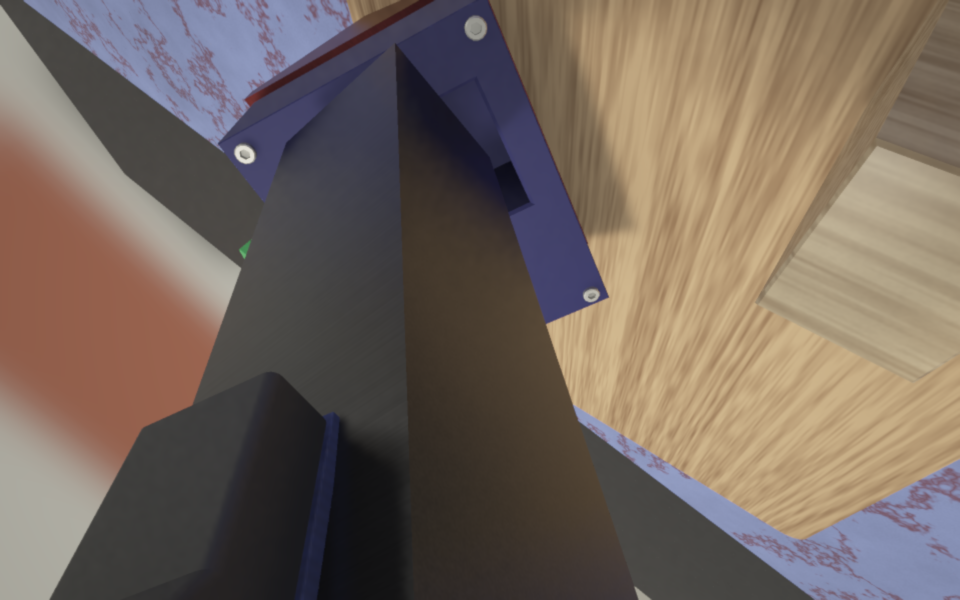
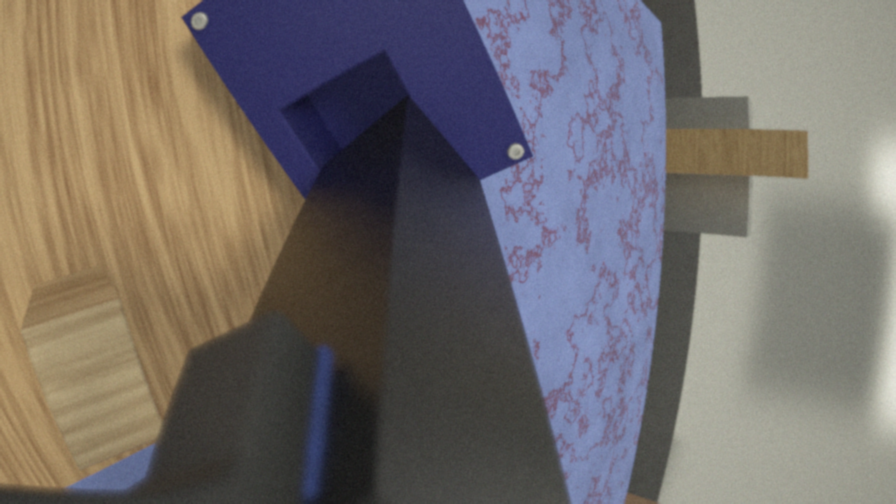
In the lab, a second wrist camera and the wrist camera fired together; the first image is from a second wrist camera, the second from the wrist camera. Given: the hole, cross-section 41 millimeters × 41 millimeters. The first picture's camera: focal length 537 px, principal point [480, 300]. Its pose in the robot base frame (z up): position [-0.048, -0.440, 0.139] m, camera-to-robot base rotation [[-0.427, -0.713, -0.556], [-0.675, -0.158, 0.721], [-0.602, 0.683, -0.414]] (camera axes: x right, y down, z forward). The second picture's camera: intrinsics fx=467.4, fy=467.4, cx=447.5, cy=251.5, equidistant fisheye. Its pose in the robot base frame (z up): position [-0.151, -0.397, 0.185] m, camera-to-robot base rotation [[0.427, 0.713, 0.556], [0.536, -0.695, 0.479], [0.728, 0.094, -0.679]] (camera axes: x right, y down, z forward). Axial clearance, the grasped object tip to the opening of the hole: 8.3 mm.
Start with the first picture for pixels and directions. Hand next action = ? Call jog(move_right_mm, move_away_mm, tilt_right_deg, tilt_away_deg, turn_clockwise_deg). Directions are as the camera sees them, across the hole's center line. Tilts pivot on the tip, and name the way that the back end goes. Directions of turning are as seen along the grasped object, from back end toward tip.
jog(14.6, 11.3, -2, -4, 12)

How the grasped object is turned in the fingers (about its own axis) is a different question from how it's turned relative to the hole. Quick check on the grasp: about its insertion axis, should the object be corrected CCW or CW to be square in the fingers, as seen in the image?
CW

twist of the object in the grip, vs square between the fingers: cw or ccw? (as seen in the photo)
ccw
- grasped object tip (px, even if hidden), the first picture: [391, 148]
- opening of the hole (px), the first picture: [442, 177]
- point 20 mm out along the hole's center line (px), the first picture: [445, 206]
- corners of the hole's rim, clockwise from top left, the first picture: [345, 148], [474, 80], [530, 203], [416, 257]
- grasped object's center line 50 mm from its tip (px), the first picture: [392, 251]
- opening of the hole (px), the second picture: [359, 131]
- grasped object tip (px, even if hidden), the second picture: [401, 171]
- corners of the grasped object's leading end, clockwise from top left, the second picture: [327, 166], [407, 98], [474, 178], [396, 236]
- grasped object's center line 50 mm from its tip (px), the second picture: [394, 245]
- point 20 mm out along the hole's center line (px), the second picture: [354, 154]
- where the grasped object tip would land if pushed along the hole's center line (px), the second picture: [400, 161]
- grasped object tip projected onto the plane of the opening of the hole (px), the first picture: [392, 138]

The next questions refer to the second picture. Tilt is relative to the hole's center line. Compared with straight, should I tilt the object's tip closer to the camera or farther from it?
Closer to the camera.

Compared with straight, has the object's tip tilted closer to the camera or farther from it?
Farther from the camera.

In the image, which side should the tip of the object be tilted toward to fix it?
Left

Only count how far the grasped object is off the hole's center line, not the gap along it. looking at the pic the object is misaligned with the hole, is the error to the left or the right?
to the right

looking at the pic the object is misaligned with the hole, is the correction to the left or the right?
to the left
